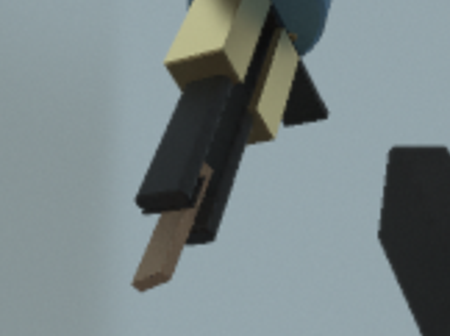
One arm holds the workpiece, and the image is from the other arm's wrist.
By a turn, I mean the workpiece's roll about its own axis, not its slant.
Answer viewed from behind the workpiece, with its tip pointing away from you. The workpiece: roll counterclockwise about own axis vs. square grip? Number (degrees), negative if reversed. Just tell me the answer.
-18
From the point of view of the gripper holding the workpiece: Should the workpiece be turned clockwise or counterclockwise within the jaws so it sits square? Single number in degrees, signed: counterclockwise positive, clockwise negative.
+18
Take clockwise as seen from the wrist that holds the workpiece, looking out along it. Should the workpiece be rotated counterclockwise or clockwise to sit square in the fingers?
Counterclockwise
